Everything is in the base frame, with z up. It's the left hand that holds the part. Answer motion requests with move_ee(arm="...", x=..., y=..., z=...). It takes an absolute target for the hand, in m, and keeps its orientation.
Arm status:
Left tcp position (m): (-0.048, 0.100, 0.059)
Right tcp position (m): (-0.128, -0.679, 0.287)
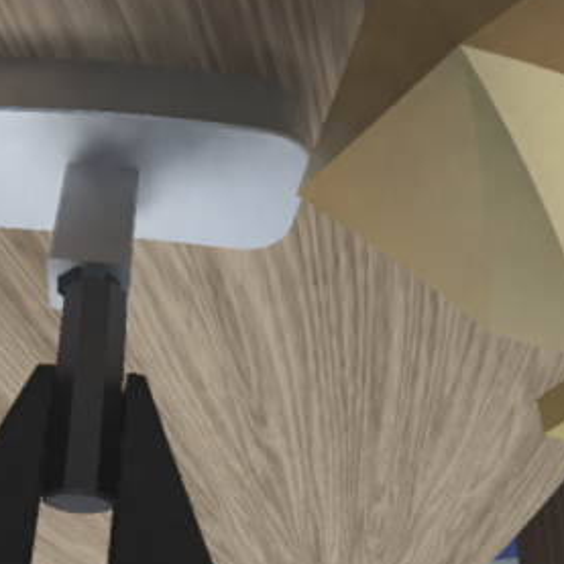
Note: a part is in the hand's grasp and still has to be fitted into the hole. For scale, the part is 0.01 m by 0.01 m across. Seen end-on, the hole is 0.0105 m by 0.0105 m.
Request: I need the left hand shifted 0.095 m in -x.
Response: move_ee(arm="left", x=-0.143, y=0.100, z=0.059)
